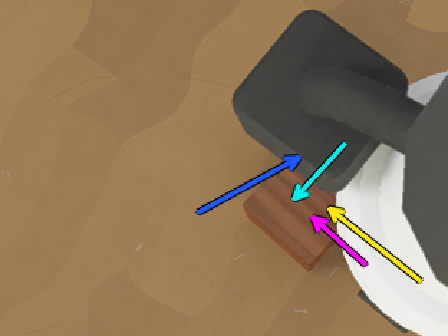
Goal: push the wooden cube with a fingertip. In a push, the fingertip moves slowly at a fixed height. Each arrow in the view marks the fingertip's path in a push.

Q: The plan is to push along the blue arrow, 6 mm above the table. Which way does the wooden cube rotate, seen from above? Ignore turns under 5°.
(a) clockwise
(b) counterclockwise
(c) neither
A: a
